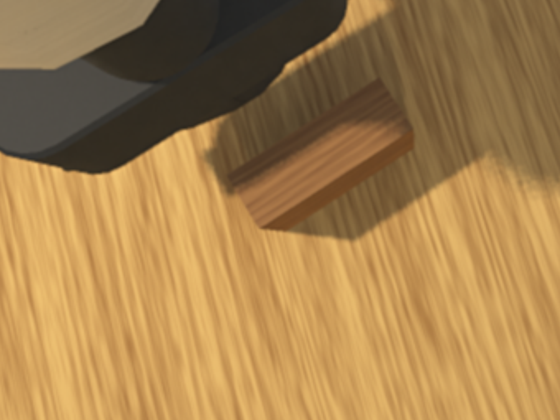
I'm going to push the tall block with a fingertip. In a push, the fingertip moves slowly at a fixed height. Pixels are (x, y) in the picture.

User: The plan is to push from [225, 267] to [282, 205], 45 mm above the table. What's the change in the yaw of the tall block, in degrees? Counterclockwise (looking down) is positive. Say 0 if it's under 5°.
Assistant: 0
